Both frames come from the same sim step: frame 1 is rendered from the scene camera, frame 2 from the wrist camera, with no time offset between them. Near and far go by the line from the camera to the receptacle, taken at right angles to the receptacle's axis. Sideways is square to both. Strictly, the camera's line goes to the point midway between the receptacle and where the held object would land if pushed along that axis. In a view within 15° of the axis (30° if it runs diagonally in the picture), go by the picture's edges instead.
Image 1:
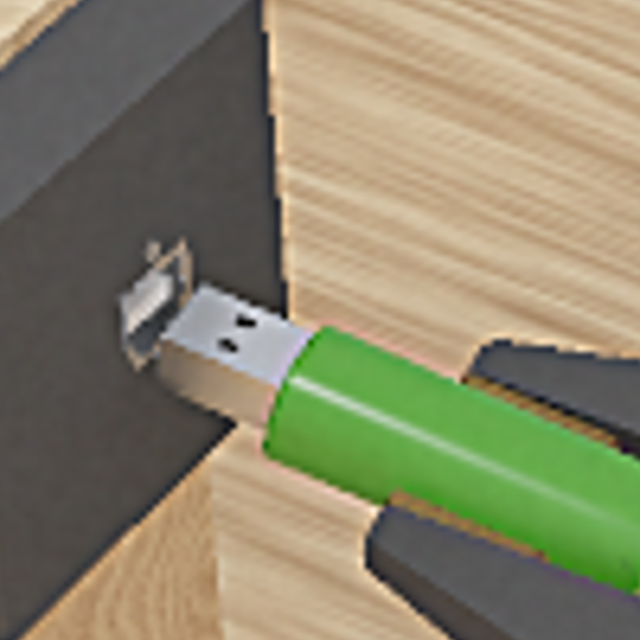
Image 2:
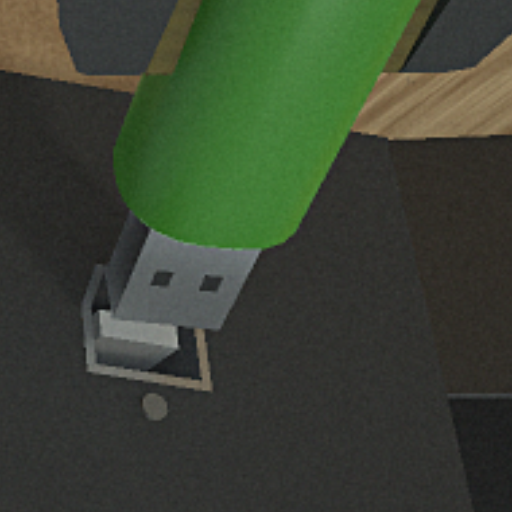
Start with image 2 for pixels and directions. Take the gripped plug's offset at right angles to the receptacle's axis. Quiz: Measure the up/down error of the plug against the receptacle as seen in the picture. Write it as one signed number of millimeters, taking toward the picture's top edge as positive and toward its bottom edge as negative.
+1.5 mm
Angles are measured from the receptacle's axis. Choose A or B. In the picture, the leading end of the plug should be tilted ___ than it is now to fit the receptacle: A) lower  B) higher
B
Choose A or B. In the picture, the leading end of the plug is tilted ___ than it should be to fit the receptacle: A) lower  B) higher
A
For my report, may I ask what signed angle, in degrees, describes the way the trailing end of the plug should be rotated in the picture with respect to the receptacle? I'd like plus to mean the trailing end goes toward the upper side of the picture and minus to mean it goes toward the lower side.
-16°
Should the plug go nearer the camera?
Yes
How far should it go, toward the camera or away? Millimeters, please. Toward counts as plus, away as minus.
+1.9 mm
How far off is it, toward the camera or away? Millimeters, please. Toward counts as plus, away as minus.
-1.9 mm
